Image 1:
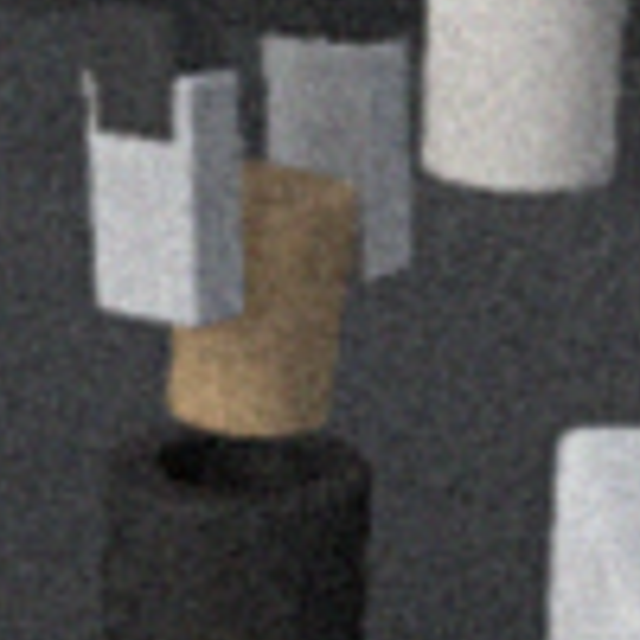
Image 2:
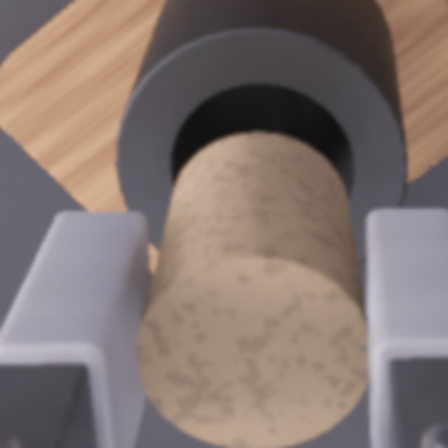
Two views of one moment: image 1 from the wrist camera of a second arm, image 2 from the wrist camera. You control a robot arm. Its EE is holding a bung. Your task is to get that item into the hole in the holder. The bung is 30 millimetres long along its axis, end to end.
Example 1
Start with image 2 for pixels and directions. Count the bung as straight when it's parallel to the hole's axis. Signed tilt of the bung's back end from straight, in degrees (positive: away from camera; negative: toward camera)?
+2.6°
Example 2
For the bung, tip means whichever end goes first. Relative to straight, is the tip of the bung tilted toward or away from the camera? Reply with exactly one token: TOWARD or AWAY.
TOWARD
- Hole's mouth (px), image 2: x=263, y=170
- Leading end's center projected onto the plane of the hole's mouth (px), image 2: x=264, y=183
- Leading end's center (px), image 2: x=261, y=212
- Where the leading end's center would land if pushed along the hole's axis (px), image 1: x=248, y=466
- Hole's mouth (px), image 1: x=238, y=463
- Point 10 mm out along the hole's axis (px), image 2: x=259, y=205
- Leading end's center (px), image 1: x=249, y=408
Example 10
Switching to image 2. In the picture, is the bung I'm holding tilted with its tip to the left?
Yes
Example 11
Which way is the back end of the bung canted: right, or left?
It's canted right.
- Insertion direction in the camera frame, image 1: [-0.05, 0.92, 0.39]
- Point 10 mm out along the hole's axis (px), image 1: x=239, y=391
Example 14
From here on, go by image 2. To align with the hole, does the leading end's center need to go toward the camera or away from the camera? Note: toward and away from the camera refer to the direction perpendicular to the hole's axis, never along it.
Toward
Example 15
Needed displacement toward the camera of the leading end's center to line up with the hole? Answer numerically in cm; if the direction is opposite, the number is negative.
0.2
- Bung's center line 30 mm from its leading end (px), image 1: x=265, y=186
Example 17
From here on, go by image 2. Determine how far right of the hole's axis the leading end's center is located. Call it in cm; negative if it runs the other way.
0.0
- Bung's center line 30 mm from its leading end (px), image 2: x=255, y=357
